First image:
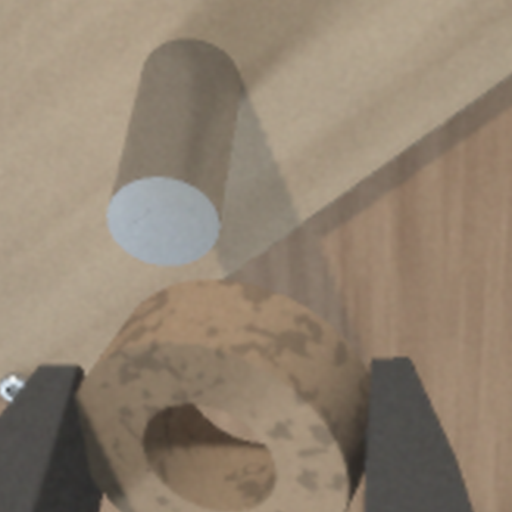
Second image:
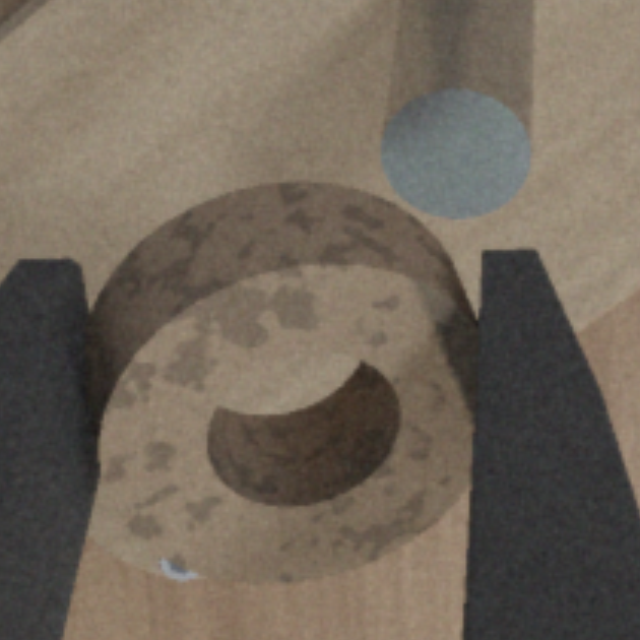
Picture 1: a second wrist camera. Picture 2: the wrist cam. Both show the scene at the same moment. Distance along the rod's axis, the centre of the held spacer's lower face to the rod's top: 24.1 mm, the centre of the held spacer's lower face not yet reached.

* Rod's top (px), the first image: [163, 222]
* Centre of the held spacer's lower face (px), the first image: [249, 391]
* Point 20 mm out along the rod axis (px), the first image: [136, 357]
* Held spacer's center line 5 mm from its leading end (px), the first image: [227, 427]
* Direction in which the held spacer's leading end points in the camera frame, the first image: [0.24, -0.58, 0.78]
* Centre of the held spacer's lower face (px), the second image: [277, 341]
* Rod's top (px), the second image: [455, 155]
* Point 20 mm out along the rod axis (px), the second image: [443, 309]
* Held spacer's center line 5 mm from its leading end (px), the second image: [292, 389]
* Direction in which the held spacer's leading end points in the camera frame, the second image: [-0.31, -0.54, 0.78]
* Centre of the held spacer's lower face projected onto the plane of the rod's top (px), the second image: [313, 150]
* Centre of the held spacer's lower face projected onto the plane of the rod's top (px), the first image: [268, 225]
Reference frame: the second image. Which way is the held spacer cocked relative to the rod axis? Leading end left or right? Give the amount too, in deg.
16.4 degrees left
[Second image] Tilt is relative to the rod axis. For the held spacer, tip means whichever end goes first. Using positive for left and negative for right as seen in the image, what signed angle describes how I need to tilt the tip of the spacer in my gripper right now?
-16.4°
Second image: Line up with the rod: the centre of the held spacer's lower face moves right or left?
Right
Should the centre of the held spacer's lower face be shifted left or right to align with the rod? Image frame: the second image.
Right
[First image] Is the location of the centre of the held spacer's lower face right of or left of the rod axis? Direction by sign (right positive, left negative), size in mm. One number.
10.1
